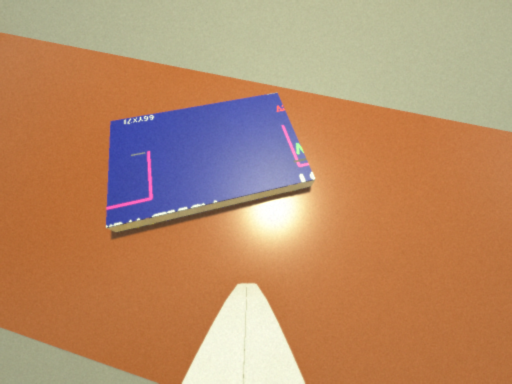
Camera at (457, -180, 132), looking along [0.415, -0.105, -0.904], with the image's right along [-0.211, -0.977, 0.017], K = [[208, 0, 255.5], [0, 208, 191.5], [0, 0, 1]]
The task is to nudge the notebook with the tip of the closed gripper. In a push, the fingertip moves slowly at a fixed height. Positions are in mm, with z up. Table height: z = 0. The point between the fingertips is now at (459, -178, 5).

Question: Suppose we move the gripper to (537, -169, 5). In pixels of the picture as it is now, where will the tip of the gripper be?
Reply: (213, 170)

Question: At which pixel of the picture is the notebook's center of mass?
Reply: (208, 153)

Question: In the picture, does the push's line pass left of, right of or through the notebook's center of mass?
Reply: Through it

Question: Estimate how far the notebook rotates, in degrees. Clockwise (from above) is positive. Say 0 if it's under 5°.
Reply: 0

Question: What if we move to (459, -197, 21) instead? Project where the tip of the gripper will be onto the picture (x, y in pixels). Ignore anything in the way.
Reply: (284, 277)

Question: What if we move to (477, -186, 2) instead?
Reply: (253, 251)

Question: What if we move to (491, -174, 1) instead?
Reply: (230, 234)
